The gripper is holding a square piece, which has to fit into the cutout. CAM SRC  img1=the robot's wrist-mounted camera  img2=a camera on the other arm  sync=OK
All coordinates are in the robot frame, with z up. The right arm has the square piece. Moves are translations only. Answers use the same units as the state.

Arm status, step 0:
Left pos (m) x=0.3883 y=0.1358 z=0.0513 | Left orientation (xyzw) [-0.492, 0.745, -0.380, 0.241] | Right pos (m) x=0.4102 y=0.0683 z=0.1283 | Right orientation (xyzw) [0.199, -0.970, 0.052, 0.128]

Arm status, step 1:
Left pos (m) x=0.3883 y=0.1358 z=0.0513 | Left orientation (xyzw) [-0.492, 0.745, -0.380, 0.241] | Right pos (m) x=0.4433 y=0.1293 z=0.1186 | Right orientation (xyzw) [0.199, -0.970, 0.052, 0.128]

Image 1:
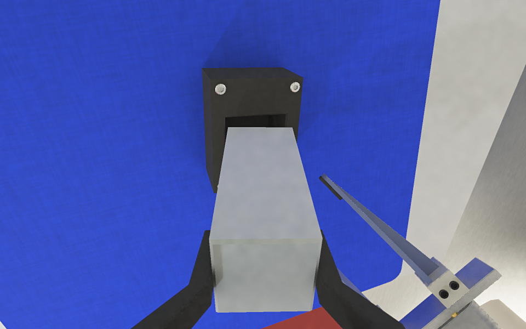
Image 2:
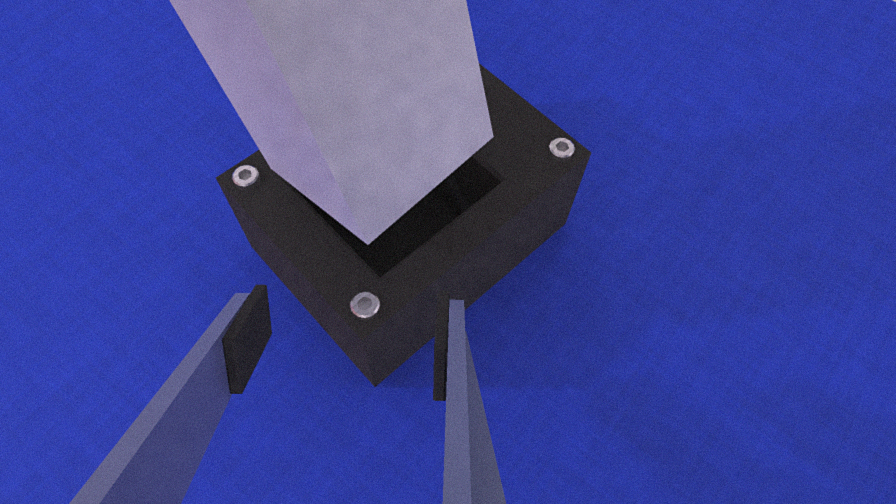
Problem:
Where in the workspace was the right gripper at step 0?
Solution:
x=0.4102 y=0.0683 z=0.1283

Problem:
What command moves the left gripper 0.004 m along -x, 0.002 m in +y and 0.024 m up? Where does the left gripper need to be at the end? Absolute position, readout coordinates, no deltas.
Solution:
x=0.3843 y=0.1378 z=0.0753

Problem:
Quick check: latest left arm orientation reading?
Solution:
[-0.492, 0.745, -0.380, 0.241]

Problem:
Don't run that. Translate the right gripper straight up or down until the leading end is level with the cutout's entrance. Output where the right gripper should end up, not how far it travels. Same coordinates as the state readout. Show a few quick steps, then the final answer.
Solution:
Now at x=0.4433 y=0.1293 z=0.1186
Move by x=0.0000 y=0.0000 z=-0.0096
x: 0.4433 + 0.0000 = 0.4433
y: 0.1293 + 0.0000 = 0.1293
z: 0.1186 - 0.0096 = 0.1090
Answer: x=0.4433 y=0.1293 z=0.1090
